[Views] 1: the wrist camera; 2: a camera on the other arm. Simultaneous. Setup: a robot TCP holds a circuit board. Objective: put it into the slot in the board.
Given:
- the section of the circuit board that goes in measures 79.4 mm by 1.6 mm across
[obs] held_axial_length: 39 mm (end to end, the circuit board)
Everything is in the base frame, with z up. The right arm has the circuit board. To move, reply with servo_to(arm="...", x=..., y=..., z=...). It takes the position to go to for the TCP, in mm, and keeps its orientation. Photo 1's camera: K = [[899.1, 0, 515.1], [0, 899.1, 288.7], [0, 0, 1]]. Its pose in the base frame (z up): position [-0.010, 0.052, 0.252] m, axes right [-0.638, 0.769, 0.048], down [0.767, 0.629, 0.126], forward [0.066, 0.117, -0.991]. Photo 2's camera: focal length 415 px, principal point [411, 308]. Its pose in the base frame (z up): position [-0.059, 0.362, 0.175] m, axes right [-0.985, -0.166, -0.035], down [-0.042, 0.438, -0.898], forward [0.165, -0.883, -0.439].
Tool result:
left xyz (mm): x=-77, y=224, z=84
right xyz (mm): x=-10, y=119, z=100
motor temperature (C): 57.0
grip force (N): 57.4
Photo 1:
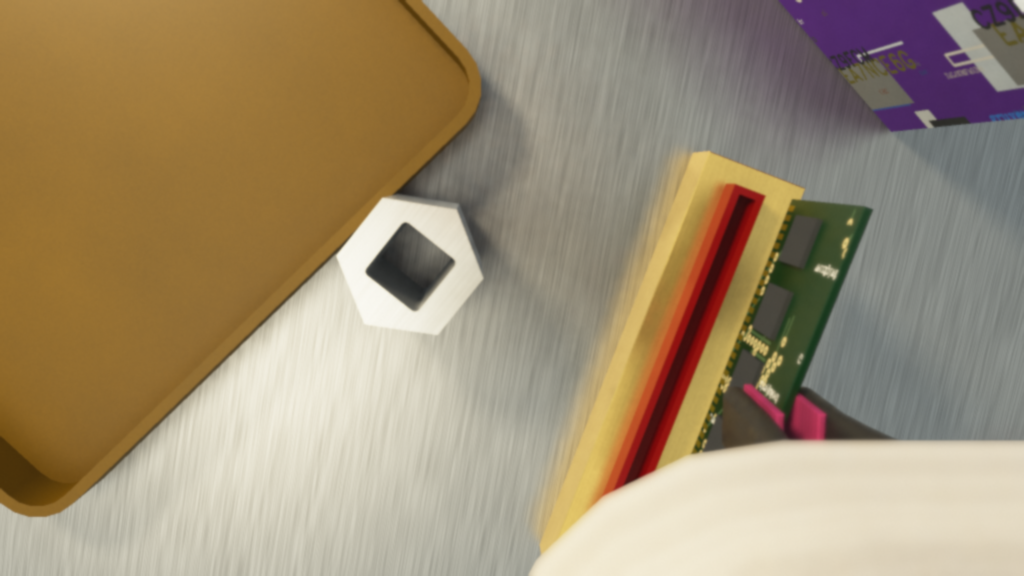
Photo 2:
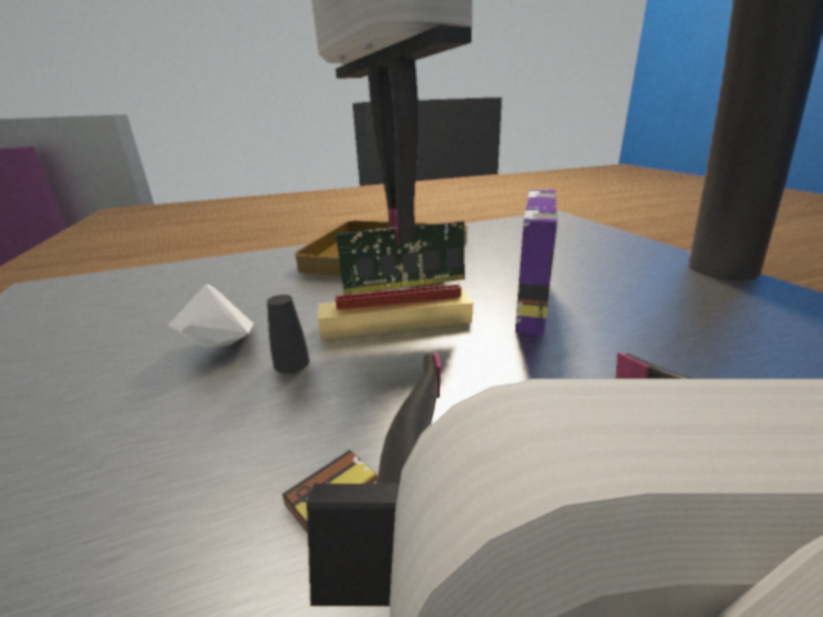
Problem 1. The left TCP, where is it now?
x=-77, y=224, z=84
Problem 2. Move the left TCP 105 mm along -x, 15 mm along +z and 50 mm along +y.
servo_to(arm="left", x=-182, y=274, z=99)
